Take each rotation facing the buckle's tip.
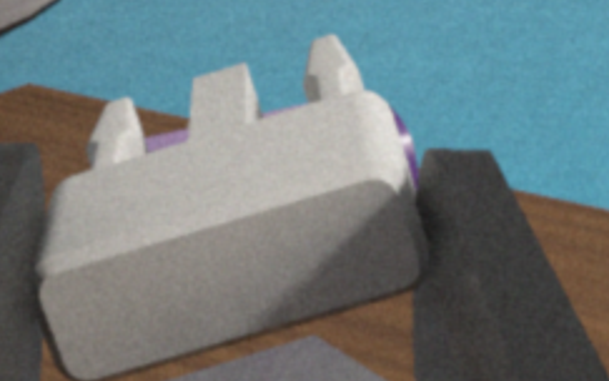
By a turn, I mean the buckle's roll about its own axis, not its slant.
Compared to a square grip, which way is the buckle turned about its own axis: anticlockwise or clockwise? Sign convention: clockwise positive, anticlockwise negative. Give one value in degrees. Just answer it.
18.6
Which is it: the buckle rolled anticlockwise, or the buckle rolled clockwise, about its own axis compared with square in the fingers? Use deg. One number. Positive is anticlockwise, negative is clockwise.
-18.6
